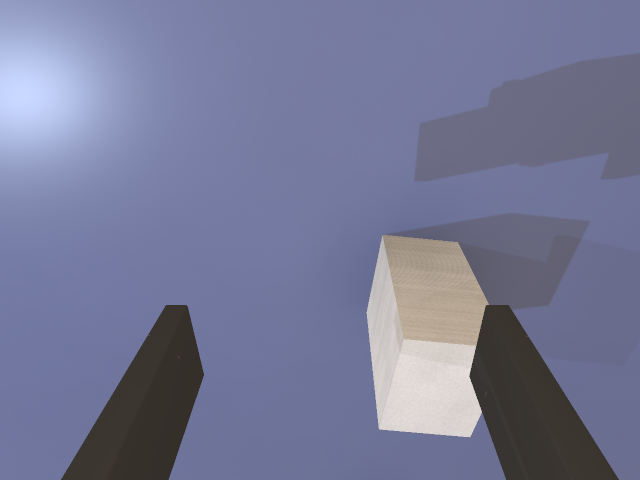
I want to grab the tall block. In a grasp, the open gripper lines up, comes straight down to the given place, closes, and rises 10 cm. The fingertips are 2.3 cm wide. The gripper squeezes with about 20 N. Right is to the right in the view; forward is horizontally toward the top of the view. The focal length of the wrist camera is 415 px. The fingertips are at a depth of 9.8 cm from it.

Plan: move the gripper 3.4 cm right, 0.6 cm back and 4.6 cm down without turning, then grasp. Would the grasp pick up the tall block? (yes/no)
no

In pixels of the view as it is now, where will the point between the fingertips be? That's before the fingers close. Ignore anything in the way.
[435, 259]

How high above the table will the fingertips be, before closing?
4.2 cm

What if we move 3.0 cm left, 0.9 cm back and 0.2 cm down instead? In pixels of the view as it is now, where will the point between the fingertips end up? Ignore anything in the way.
[214, 360]

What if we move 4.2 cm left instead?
[160, 339]
